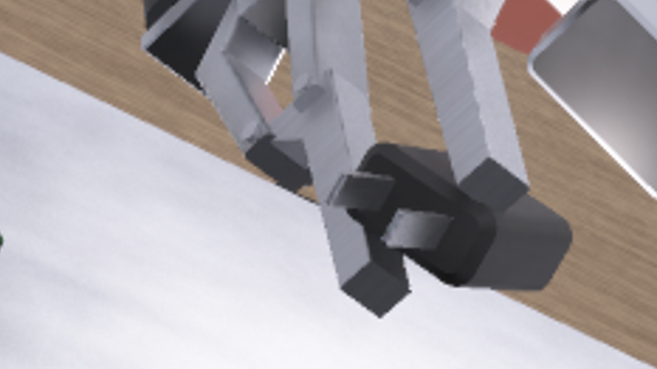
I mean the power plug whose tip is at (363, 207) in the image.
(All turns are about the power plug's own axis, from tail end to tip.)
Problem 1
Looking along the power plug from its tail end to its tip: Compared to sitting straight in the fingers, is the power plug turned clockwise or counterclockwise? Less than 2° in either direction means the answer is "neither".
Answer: clockwise
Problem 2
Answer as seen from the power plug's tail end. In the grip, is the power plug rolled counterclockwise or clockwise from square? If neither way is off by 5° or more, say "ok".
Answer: clockwise
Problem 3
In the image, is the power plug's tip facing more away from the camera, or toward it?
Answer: toward
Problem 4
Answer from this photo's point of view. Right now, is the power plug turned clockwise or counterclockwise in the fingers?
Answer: counterclockwise
